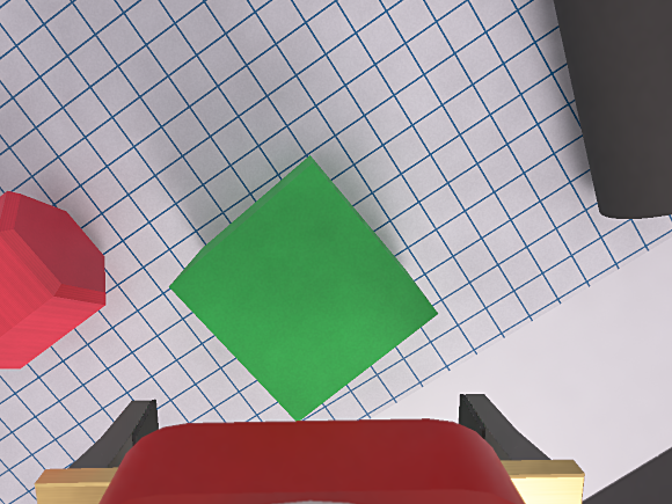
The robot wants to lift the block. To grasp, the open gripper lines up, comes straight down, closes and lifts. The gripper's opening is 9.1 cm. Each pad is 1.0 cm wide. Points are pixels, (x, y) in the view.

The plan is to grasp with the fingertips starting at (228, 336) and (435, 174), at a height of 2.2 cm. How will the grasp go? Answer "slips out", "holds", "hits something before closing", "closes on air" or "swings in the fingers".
holds
